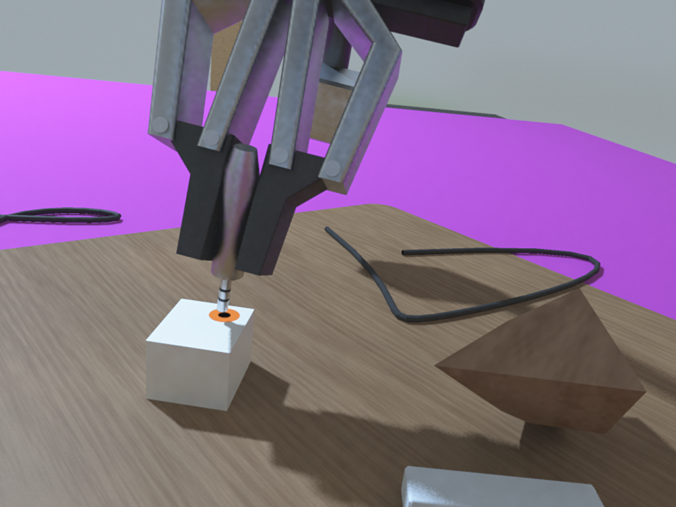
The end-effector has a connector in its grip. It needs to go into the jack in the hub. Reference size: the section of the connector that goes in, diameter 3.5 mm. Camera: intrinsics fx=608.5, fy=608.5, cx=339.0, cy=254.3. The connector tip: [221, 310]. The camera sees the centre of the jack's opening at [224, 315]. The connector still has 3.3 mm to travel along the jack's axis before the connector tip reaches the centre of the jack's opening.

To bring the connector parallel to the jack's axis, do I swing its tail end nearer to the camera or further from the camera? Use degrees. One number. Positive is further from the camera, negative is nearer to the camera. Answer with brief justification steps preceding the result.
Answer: Bottom at [221, 310]
50 mm back along its center line: [243, 162]
If it were straight, that would be at [228, 154]
The difference has a component of 4.3 px nearer to the camera
At about 0.75 px/mm, that's 4.3 / 0.75 = 5.7 mm
Its tail end leans asin(5.7 / 50) = 7° that way, so its bottom points further from the camera
So: 7

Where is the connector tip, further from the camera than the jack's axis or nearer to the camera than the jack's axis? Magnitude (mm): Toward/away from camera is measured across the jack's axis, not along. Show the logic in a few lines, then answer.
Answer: Bottom at [221, 310], jack at [224, 315]
Gap along the axis ≈ 3.3 mm
Pushed straight in, it lands at [221, 319]
Its miss has a component of 4.5 px nearer to the camera
Scale that way ≈ 1.41 px/mm
Offset = 4.5 / 1.41 = 3.2 mm
So: 3.2 mm nearer

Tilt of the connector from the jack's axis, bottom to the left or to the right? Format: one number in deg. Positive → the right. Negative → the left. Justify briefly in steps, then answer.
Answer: Bottom at [221, 310]
50 mm back along its center line: [243, 162]
If it were straight, that would be at [228, 154]
The difference has a component of 14.9 px to the right
At about 3.55 px/mm, that's 14.9 / 3.55 = 4.2 mm
Its tail end leans asin(4.2 / 50) = 5° that way, so its bottom points to the left
So: -5

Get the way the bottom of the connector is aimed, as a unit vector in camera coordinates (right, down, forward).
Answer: [-0.21, 0.88, 0.43]
